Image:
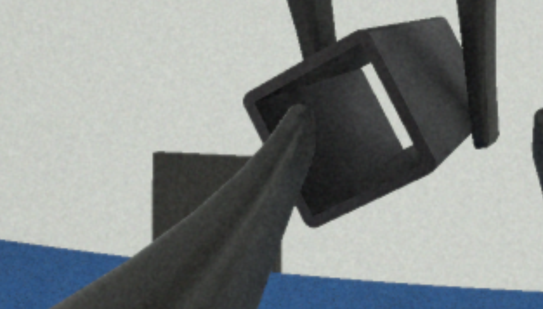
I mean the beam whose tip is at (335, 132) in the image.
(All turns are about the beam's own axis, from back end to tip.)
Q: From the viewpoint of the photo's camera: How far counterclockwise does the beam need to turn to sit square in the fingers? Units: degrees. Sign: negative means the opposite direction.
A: -22
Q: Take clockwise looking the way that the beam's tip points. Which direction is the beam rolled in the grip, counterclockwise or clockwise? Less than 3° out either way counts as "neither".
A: Clockwise
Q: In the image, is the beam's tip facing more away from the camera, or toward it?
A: Toward
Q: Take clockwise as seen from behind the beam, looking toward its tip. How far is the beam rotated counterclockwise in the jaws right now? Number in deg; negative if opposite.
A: -22
